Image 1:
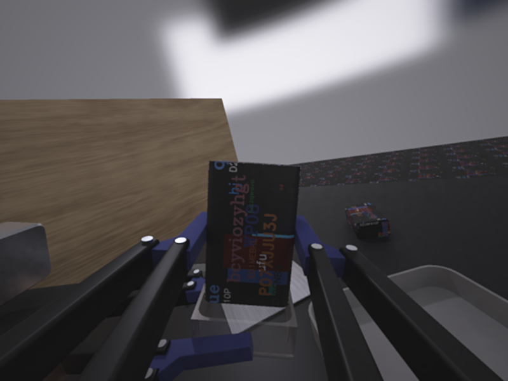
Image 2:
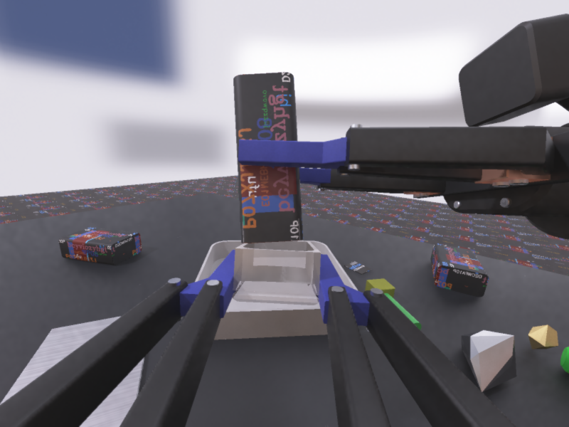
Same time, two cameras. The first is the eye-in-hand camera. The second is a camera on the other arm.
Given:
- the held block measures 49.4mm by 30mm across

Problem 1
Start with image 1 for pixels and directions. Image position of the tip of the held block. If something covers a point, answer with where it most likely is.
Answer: [247, 289]
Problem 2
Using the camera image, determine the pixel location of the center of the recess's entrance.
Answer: [246, 297]
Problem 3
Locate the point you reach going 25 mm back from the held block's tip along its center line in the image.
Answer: [249, 252]
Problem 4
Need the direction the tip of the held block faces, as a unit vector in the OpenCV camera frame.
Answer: [-0.06, 0.99, 0.14]
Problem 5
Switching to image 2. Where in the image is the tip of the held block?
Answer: [274, 237]
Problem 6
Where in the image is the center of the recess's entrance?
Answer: [279, 243]
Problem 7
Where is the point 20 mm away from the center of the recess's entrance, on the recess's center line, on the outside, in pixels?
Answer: [281, 208]
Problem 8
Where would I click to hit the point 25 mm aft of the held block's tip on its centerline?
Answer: [272, 193]
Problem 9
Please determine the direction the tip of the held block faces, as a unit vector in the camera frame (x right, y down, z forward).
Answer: [0.05, 1.00, -0.02]
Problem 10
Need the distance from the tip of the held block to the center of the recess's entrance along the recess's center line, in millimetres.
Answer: 3.1
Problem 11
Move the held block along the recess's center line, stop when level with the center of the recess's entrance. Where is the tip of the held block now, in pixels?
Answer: [274, 243]
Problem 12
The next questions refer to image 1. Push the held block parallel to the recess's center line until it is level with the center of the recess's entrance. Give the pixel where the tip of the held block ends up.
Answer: [247, 293]
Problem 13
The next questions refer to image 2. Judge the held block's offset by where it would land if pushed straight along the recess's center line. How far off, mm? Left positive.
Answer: 3.2 mm
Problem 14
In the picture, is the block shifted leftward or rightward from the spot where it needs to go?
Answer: It's shifted leftward.
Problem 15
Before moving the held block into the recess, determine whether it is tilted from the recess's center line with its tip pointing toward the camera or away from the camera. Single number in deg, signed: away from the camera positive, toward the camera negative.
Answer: 0
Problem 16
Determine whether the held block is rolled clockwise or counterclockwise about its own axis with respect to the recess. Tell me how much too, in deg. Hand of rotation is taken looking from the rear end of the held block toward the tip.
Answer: 0°
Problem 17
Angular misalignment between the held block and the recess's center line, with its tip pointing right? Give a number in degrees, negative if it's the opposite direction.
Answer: 6
